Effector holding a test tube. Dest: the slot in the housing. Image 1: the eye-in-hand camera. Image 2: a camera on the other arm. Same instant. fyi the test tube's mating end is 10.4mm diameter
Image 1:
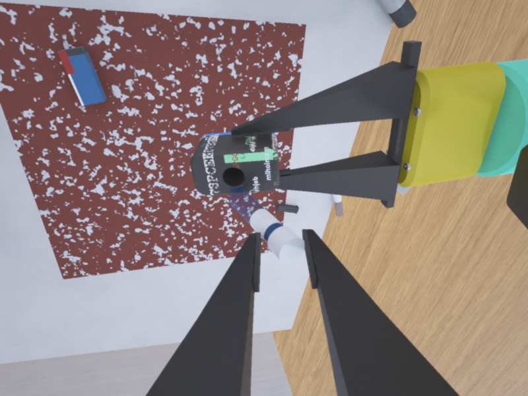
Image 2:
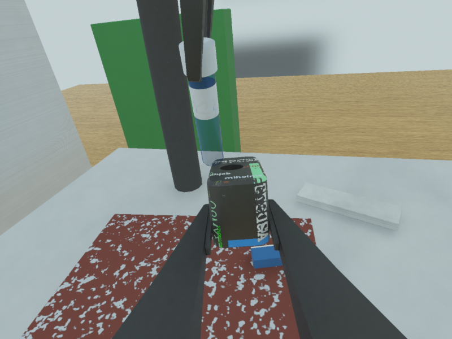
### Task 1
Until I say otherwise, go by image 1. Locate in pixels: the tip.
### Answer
(236, 195)
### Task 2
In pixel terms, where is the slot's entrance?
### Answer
(233, 177)
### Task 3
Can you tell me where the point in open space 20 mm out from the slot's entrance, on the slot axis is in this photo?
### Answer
(230, 197)
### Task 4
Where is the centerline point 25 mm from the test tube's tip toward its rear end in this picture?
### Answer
(258, 217)
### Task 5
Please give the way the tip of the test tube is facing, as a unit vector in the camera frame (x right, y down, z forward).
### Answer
[-0.49, -0.41, 0.77]
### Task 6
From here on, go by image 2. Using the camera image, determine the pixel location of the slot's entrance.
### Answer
(231, 166)
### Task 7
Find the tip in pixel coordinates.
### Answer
(213, 159)
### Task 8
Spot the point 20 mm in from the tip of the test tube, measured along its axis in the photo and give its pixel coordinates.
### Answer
(208, 125)
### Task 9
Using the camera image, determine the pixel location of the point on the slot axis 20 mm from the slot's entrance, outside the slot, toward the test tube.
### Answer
(228, 125)
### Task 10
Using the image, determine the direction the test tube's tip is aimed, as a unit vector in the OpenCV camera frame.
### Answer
[0.07, 0.72, 0.69]
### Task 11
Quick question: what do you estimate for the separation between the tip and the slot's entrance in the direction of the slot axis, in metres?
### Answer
0.0044
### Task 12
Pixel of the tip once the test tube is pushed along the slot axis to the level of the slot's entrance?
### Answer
(214, 168)
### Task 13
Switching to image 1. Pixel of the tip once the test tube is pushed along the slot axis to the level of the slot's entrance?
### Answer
(236, 191)
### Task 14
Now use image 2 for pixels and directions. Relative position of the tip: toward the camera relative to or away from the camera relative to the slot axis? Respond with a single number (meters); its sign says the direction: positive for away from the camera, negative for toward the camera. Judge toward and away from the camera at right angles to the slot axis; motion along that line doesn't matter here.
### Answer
-0.0002
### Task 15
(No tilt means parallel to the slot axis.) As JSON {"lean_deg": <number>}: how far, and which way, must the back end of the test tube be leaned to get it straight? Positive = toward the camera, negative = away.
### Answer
{"lean_deg": -29}
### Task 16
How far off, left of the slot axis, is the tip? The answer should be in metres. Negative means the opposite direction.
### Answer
0.0086
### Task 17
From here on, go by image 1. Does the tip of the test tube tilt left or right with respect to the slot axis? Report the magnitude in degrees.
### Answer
28 deg left
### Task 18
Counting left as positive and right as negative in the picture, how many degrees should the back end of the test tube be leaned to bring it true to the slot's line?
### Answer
28°
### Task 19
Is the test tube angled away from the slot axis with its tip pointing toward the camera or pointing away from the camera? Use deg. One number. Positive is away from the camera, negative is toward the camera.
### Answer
9
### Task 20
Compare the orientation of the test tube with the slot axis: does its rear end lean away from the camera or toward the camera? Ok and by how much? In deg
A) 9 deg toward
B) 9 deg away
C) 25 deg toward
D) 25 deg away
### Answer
A
